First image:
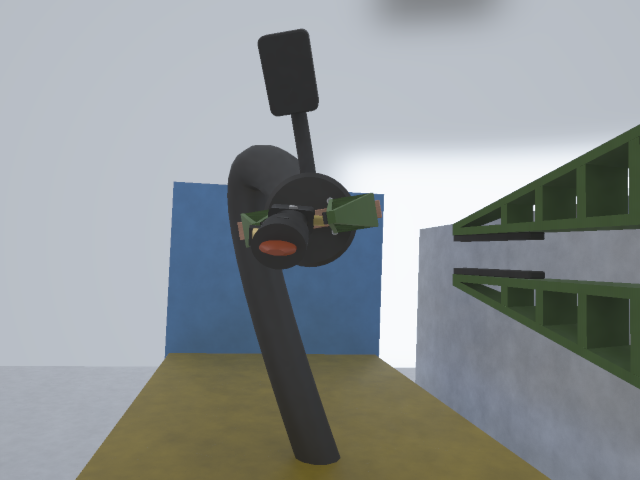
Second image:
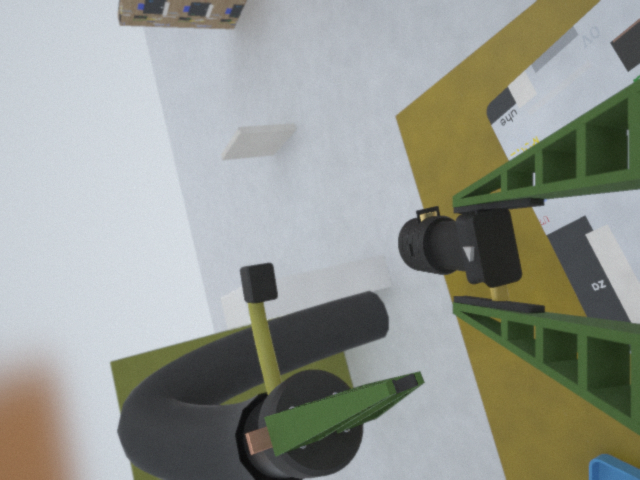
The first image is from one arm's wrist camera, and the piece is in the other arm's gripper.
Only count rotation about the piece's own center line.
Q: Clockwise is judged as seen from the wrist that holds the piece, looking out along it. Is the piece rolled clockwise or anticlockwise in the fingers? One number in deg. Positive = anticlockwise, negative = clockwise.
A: +13.3
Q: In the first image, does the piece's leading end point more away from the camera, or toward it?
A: Toward
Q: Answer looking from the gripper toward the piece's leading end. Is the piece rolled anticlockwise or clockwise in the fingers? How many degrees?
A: Anticlockwise, 13.3°
